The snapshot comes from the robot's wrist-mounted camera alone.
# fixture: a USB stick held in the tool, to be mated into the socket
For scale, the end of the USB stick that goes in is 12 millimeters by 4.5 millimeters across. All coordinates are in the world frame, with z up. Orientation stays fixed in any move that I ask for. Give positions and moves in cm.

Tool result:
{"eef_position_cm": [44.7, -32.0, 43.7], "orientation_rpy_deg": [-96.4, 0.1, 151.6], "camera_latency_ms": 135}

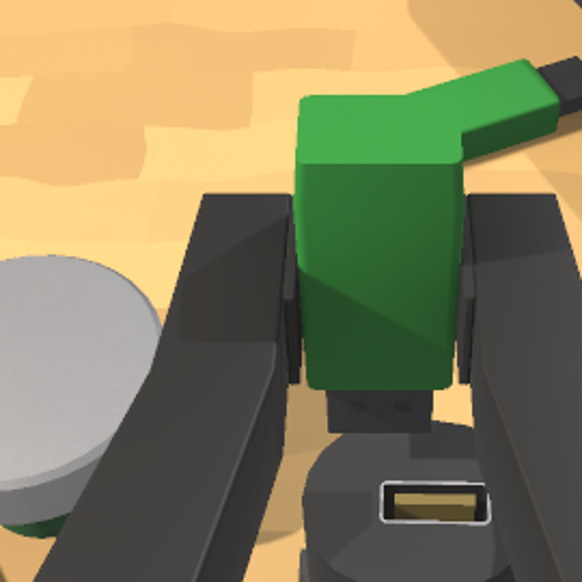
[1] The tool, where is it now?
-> [44.7, -32.0, 43.7]
